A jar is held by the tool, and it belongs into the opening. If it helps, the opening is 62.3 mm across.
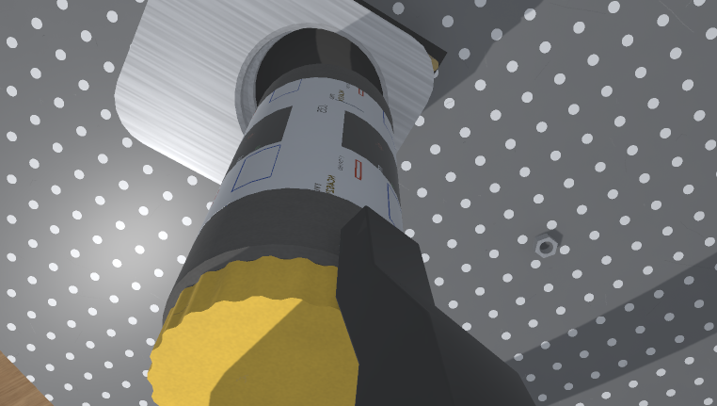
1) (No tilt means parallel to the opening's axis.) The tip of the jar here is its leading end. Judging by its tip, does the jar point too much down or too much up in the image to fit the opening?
up

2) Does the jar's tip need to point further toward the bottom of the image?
Yes

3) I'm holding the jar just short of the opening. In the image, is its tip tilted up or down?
Up

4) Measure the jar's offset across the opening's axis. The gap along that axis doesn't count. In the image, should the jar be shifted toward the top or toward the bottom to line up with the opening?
Toward the top

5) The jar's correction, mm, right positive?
-6 mm

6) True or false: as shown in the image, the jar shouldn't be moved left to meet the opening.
False

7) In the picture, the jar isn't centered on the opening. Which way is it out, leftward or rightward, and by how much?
Rightward, 6 mm
